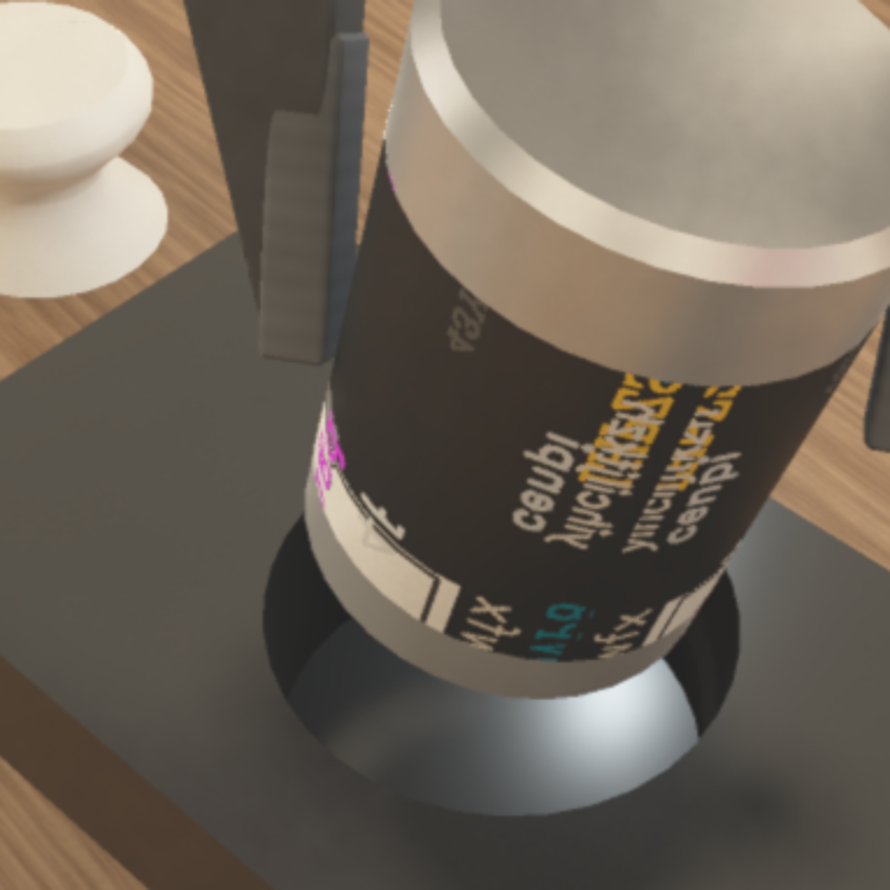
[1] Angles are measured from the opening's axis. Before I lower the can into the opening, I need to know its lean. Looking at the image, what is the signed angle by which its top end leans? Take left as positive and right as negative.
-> -11°
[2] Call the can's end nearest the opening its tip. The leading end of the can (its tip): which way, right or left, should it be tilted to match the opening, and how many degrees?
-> Right, 11°
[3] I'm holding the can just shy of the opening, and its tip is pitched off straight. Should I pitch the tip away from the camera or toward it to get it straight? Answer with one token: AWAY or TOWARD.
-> TOWARD
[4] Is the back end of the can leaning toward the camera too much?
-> Yes
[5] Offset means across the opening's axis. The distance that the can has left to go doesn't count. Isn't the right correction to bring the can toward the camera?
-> Yes
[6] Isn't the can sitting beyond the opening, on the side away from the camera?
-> Yes
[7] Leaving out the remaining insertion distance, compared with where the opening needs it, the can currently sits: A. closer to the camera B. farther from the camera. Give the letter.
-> B
